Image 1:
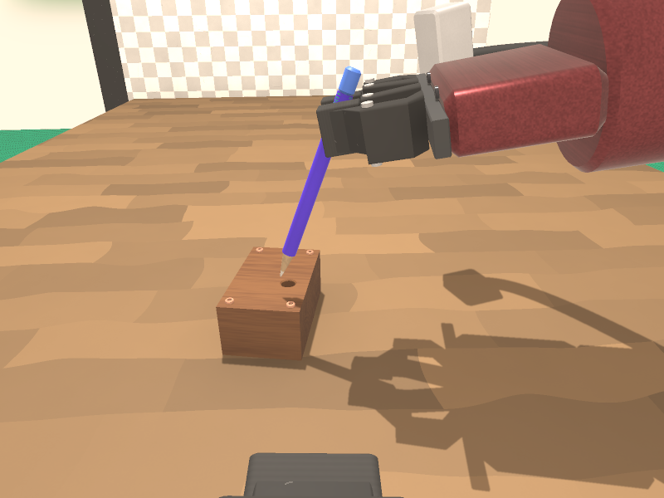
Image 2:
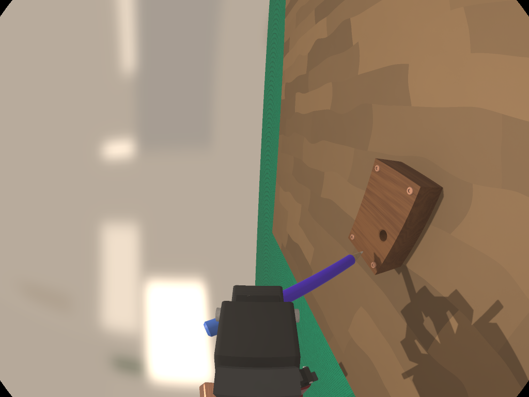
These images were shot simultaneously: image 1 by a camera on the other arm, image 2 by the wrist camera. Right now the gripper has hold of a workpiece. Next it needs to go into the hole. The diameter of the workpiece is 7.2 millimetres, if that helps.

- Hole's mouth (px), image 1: (288, 283)
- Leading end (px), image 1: (280, 276)
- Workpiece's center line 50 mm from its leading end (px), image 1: (310, 190)
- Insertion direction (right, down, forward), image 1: [0.01, 0.90, 0.44]
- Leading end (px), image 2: (362, 251)
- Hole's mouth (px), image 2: (382, 235)
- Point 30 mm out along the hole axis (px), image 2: (348, 241)
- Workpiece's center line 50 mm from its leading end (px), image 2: (311, 283)
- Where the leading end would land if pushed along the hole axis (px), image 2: (374, 249)
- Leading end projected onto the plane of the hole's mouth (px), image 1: (281, 295)
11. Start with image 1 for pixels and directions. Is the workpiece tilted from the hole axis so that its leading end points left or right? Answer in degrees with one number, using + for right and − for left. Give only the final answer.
-20
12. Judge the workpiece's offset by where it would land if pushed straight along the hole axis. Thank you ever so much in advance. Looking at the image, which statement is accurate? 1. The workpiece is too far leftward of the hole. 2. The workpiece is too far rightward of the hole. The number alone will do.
1
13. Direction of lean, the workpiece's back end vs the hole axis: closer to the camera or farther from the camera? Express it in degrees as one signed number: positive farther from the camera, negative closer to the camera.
-4
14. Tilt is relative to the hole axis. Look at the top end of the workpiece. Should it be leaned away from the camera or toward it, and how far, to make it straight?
Away from the camera, 4 degrees
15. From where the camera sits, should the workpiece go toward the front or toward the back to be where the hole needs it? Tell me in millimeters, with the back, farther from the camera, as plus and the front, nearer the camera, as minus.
+12.4 mm
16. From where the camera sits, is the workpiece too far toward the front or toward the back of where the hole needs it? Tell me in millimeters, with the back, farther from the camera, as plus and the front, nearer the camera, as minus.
-12.4 mm
